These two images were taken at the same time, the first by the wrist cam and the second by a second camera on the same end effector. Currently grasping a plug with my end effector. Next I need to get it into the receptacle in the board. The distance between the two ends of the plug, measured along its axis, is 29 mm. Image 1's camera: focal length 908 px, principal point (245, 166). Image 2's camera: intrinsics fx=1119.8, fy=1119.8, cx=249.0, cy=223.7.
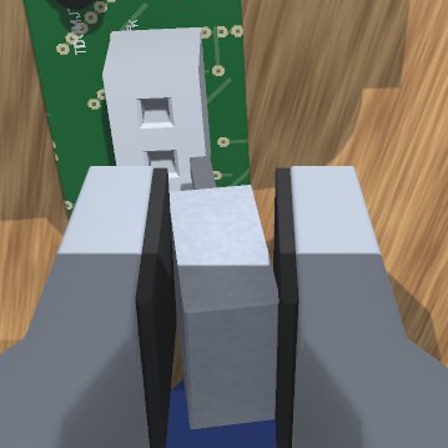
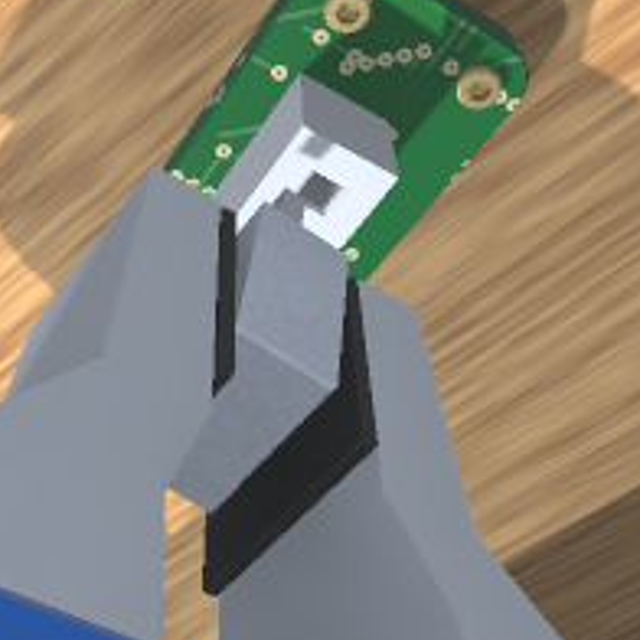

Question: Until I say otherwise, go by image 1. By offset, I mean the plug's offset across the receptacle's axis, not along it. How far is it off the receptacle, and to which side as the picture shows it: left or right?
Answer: 5.9 mm to the right

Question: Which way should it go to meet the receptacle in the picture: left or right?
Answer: Left

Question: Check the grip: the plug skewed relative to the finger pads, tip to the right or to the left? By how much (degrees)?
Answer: left, 9°

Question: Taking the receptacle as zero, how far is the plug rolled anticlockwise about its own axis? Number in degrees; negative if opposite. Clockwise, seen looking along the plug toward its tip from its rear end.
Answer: -3

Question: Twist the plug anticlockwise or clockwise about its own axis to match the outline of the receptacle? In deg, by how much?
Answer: anticlockwise, 3°

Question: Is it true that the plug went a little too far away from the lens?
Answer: Yes

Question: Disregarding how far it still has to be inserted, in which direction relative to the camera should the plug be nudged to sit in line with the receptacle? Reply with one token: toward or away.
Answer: toward

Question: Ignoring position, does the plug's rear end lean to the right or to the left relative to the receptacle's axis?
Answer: right

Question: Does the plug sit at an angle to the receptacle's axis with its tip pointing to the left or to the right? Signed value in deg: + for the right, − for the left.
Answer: -8
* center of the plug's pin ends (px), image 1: (201, 191)
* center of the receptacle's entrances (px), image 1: (158, 139)
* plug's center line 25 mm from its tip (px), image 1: (227, 339)
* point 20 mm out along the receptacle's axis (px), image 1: (146, 239)
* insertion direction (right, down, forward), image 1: [-0.01, -0.58, 0.81]
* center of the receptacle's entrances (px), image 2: (298, 219)
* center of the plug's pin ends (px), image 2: (265, 229)
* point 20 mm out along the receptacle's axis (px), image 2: (304, 344)
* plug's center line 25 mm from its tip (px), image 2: (229, 393)
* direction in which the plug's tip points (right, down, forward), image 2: [0.12, -0.51, 0.85]
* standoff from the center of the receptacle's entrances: 8.6 mm
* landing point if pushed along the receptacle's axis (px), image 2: (265, 181)
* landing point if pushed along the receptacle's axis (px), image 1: (202, 151)

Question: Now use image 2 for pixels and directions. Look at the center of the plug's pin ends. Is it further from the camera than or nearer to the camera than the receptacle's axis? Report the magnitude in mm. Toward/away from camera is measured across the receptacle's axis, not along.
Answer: nearer, 4.9 mm

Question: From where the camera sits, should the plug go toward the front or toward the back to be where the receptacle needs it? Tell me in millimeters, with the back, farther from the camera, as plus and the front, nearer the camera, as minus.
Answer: +4.9 mm
